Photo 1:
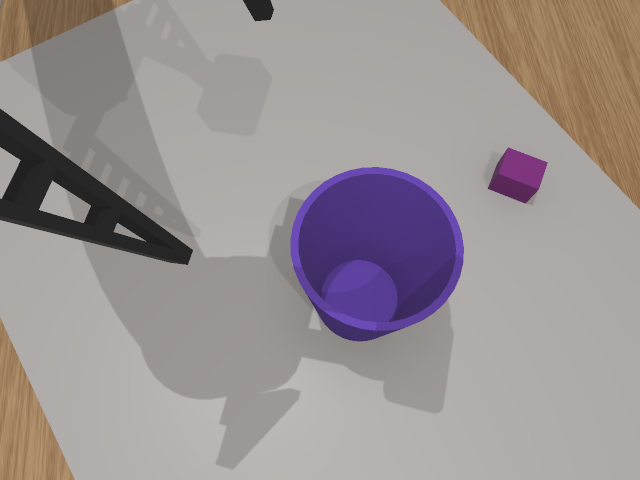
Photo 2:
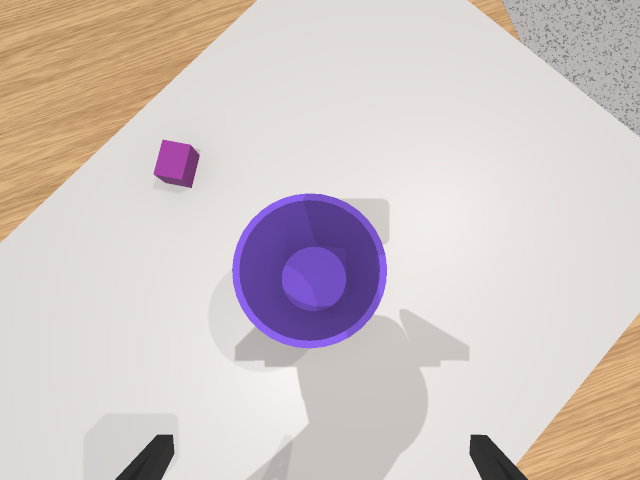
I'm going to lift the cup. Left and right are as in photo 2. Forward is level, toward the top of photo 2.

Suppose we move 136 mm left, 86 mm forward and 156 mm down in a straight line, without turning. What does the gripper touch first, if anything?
The cup
